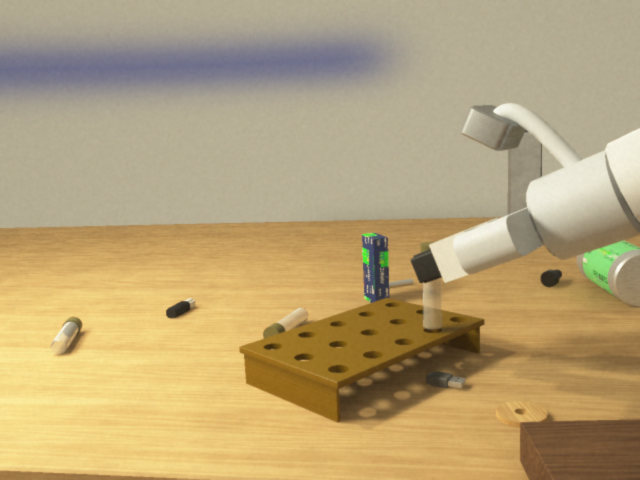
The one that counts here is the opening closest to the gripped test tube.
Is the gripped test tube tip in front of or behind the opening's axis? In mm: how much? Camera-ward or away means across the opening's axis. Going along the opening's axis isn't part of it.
Hard to tell from this view: probably between 7.0 mm in front and 5.0 mm behind. A closer look or another angle would help.
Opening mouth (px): (432, 330)
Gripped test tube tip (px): (432, 327)
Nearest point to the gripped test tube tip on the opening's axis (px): (432, 326)
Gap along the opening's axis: 3.3 mm
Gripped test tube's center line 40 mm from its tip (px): (432, 284)
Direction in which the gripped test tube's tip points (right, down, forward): [0.05, 0.98, 0.18]
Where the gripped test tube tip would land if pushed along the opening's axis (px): (432, 330)
